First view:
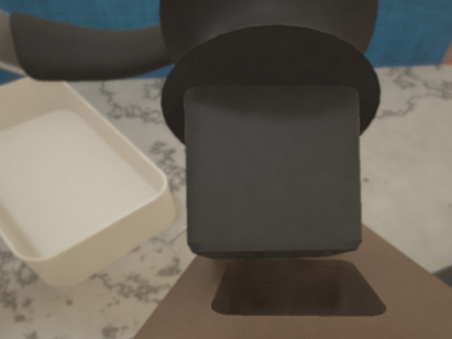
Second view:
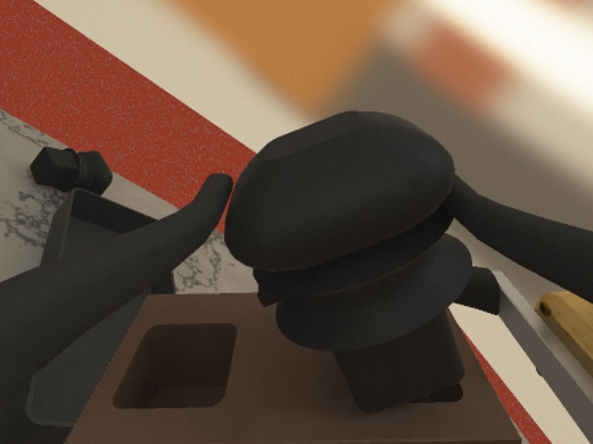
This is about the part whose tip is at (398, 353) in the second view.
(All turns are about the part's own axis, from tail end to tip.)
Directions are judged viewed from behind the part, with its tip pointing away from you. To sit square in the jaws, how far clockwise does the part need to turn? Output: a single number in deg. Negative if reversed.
+3

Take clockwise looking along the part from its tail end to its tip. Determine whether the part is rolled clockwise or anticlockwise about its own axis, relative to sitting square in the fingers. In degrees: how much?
3 degrees anticlockwise

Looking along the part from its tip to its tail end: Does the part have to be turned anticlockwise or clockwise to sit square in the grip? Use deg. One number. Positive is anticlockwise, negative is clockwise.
+3
